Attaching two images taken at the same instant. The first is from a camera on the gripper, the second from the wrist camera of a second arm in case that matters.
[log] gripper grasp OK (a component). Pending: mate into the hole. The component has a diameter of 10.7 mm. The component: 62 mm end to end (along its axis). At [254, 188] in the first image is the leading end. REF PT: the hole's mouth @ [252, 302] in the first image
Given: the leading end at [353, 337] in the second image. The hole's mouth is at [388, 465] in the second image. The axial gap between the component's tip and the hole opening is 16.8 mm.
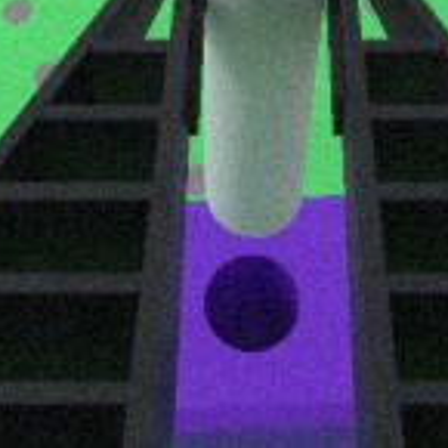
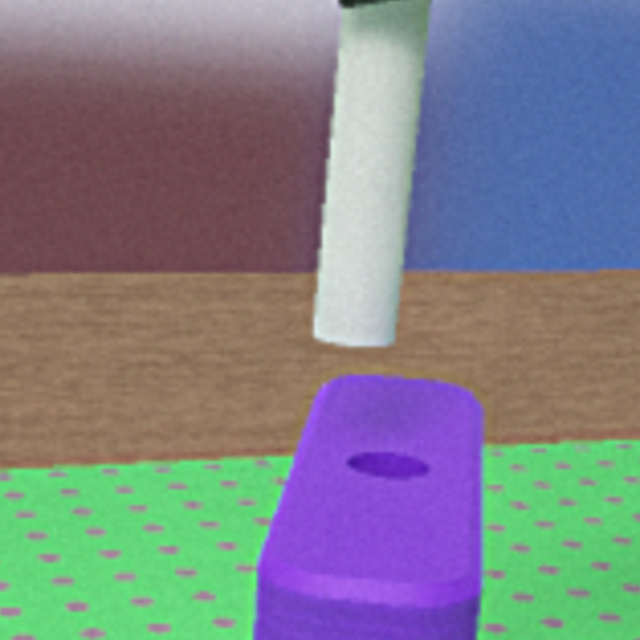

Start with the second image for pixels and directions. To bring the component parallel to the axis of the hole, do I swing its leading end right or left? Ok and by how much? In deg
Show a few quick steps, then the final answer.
Leading end at [353, 337]
30 mm back along its center line: [377, 101]
If it were straight, that would be at [372, 101]
The difference has a component of 4.3 px right
At about 8.04 px/mm, that's 4.3 / 8.04 = 0.5 mm
Its rear end leans asin(0.5 / 30) = 1° that way, so its leading end points left
Answer: right, 1 degree
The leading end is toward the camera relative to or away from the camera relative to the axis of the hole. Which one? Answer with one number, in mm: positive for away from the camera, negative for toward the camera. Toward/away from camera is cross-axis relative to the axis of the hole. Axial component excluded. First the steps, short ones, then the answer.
The second image: leading end at [353, 337], hole at [388, 465]
The first image: leading end at [254, 188], hole at [252, 302]
Let g be the gap along the axis, d the offset away from the second image's camera, and s the offset to the right in the second image
s ≈ -6.0 mm
In the second image it looks 16.2 mm out along the axis: 0.95 g + 0.31 d = 16.2
In the first image it looks 0.6 mm across the axis (right is positive): 1.0 d + 0.04 s = 0.6
Solving: g = 16.8 mm, d = 0.8 mm
Answer: 0.8
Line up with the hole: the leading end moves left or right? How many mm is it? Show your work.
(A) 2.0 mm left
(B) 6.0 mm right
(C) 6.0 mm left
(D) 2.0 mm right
Leading end at [353, 337], hole at [388, 465]
Gap along the axis ≈ 16.8 mm
Pushed straight in, it lands at [343, 459]
Its miss has a component of 45.0 px left
Scale that way ≈ 7.47 px/mm
Offset = 45.0 / 7.47 = 6.0 mm
Answer: B
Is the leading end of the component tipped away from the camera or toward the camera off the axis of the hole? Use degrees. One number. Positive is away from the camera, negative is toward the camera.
-2
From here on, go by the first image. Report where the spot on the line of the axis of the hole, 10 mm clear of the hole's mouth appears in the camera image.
[251, 268]
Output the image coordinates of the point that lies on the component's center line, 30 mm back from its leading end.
[261, 59]
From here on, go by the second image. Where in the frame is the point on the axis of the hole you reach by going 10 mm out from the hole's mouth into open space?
[394, 393]
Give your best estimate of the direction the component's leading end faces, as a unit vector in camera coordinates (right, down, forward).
[-0.09, 0.94, 0.33]
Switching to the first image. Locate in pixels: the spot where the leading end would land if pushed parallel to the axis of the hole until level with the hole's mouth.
[255, 249]
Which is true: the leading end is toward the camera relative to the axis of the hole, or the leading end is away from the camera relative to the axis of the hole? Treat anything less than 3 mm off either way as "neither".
away
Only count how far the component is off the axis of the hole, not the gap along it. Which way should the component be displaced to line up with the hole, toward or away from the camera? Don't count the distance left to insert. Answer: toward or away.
toward
